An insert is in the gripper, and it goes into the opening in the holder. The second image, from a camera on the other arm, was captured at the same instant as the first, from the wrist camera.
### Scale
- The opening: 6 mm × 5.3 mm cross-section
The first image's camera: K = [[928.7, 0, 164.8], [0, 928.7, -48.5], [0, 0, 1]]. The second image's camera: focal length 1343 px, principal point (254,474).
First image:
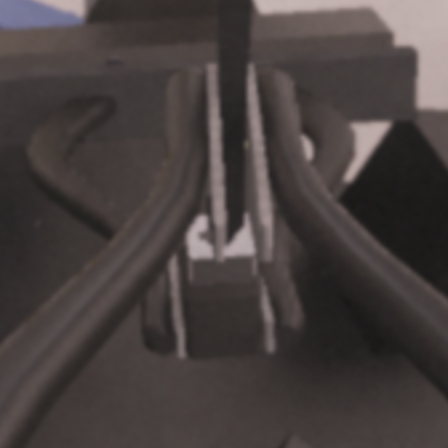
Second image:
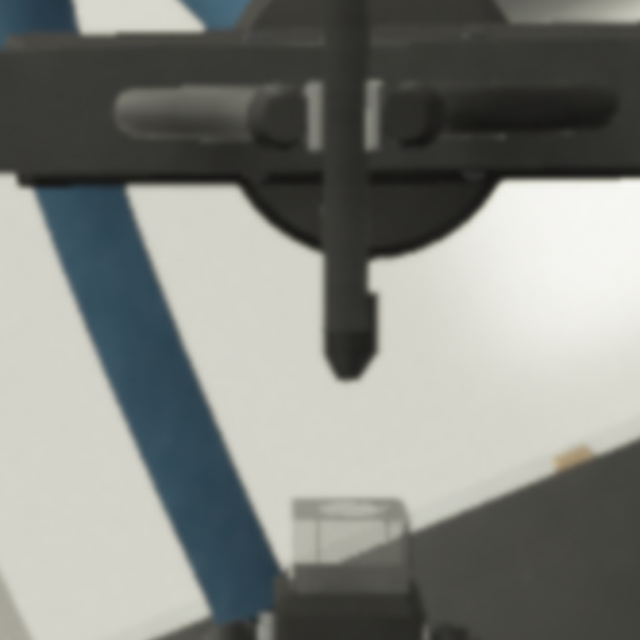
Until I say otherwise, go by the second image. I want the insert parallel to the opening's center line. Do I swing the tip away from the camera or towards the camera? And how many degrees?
3° towards
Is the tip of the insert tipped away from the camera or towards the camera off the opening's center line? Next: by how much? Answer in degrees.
3° away
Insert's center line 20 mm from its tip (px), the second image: (346,162)
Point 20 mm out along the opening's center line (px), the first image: (219,139)
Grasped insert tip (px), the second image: (345,380)
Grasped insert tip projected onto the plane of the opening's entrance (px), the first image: (227,284)
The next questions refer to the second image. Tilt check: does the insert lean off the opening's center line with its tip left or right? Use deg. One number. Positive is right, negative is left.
1
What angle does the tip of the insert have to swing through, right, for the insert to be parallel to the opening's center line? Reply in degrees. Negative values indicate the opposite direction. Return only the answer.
-1
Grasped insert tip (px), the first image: (227,237)
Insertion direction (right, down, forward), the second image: [-0.01, 0.98, 0.21]
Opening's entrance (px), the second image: (349,508)
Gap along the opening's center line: 10.0 mm
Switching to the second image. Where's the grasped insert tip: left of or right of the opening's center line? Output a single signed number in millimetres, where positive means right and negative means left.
-0.6
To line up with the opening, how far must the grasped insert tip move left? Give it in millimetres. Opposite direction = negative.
-0.6
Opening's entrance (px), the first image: (219,235)
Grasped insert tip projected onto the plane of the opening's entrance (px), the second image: (343,483)
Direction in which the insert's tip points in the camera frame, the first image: [0.01, 0.90, 0.44]
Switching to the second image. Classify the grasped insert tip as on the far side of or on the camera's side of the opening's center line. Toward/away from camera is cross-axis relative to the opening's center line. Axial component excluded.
Far side
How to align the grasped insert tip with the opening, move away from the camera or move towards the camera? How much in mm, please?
9.9 mm towards
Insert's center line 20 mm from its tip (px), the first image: (230,125)
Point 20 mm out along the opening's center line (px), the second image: (355,280)
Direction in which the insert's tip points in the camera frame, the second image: [0.02, 0.96, 0.27]
